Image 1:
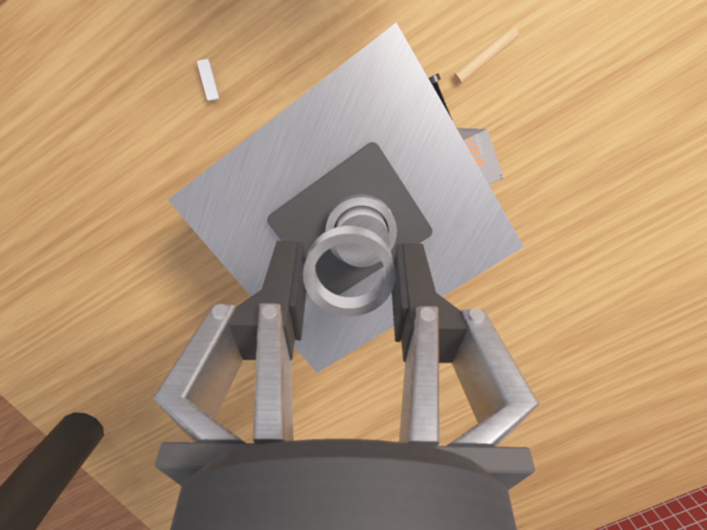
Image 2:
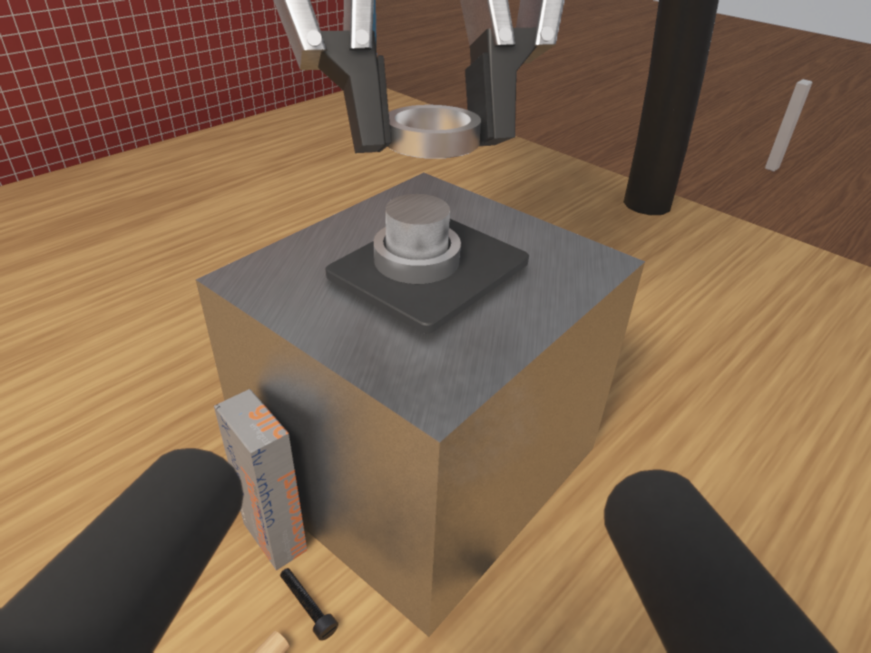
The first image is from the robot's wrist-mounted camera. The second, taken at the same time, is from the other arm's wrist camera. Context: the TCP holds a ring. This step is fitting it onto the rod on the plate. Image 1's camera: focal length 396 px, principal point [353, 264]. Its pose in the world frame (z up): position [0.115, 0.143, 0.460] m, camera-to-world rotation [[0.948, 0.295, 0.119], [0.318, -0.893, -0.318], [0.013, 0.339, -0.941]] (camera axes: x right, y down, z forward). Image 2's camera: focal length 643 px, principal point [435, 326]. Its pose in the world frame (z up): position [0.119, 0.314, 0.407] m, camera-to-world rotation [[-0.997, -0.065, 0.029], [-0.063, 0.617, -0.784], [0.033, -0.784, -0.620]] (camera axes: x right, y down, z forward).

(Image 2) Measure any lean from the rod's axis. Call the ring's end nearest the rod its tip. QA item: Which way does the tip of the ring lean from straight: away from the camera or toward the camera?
The tip leans 4.2° toward the camera.
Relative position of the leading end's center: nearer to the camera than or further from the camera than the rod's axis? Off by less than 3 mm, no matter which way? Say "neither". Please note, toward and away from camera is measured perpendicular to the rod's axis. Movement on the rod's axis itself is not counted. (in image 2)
Further
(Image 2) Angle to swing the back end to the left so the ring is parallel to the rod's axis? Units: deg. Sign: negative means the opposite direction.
-0.4
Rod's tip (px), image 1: [362, 241]
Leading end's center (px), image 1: [349, 267]
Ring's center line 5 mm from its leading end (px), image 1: [349, 272]
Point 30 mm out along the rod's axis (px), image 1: [365, 264]
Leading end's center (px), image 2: [432, 142]
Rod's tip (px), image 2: [417, 208]
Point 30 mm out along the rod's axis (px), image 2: [419, 130]
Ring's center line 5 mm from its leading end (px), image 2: [432, 128]
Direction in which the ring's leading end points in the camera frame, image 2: [-0.02, 0.83, 0.56]
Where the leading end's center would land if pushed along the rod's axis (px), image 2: [430, 203]
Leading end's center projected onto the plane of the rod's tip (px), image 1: [349, 248]
